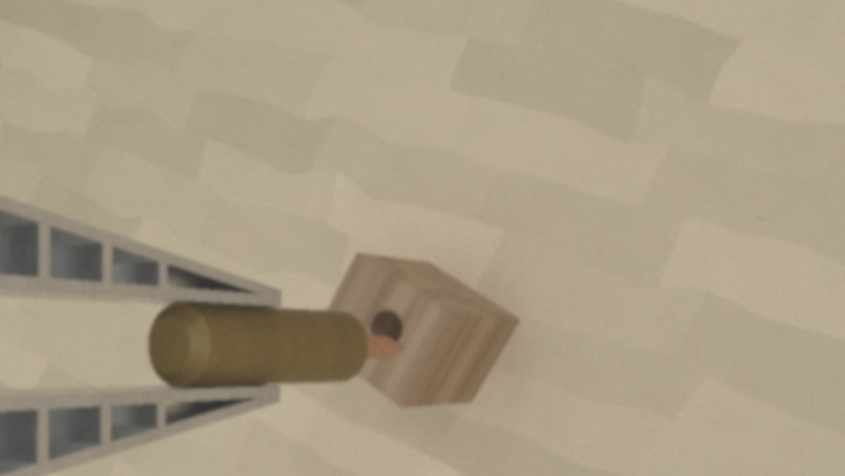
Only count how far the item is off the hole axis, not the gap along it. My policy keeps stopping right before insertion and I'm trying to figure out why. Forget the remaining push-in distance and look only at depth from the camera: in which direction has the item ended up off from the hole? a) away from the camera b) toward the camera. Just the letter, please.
b
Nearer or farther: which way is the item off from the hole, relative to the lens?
Nearer
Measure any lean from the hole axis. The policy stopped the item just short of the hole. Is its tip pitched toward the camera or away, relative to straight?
Its tip is pitched toward the camera.
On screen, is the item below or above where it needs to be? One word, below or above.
below
